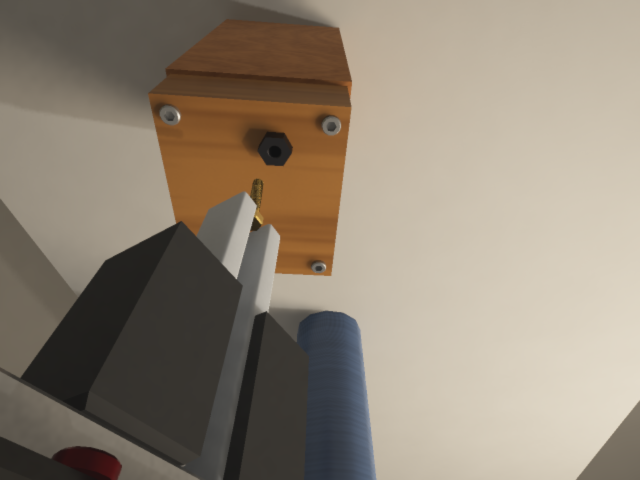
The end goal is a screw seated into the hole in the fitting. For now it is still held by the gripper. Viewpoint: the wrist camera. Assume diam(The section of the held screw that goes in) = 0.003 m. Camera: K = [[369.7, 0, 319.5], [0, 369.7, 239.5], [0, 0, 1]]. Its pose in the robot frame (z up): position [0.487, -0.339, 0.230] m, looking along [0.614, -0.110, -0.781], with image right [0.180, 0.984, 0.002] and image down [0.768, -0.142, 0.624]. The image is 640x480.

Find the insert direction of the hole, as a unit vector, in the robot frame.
[0.00, 0.00, -1.00]
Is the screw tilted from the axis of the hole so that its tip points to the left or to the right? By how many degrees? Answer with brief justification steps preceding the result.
Tip at (258, 182)
10 mm back along its center line: (254, 204)
If it were straight, that would be at (253, 203)
The difference has a component of 1.5 px to the right
At about 4.07 px/mm, that's 1.5 / 4.07 = 0.4 mm
Its rear end leans asin(0.4 / 10) = 2° that way, so its tip points to the left
=> Left, 2 deg
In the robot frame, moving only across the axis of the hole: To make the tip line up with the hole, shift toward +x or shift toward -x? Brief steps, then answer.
Move to the right ≈ 2.5 mm, along [0.46, 0.89, 0.00]
Move further from the camera ≈ -2.3 mm, along [0.89, -0.46, 0.00]
x: 2.5 × 0.46 + -2.3 × 0.89 = -0.9 mm
=> -x
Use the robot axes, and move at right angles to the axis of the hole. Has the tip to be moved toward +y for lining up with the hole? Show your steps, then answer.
Move to the right ≈ 2.5 mm, along [0.46, 0.89, 0.00]
Move further from the camera ≈ -2.3 mm, along [0.89, -0.46, 0.00]
y: 2.5 × 0.89 + -2.3 × -0.46 = 3.3 mm
=> Yes
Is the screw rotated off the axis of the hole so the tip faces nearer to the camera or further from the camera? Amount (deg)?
Nearer, 2 deg
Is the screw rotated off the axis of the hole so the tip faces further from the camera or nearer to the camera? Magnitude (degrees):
Nearer, 2 deg
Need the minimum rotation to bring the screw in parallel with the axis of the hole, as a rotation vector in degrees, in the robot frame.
[1, -3, 0]
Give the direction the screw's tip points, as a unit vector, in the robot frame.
[-0.05, -0.02, -1.00]
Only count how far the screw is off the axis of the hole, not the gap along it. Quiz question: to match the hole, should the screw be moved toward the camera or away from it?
Toward it
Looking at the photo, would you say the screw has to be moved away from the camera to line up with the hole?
No
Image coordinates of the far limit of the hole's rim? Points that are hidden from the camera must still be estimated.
(273, 157)
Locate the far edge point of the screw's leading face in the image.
(257, 187)
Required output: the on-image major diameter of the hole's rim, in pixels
13 px
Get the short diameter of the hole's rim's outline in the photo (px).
11 px
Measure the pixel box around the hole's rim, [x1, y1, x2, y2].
[268, 146, 280, 158]
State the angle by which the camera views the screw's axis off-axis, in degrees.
33 deg
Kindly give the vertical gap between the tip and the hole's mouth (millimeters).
15.8 mm
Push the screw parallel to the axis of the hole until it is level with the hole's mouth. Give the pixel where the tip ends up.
(265, 156)
